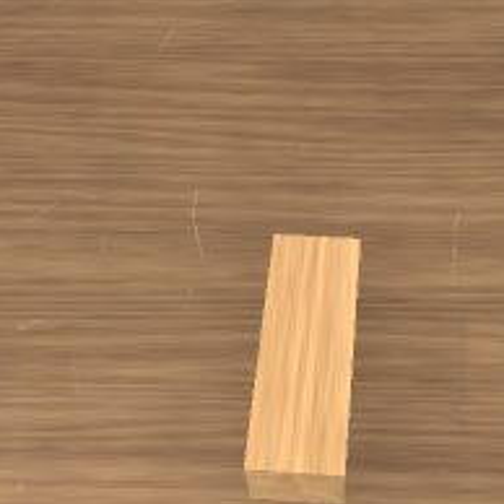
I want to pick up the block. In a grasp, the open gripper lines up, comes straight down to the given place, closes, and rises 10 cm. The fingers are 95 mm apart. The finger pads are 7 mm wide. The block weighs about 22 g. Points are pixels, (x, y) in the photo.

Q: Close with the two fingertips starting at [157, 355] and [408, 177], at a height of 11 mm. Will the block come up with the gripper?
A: No
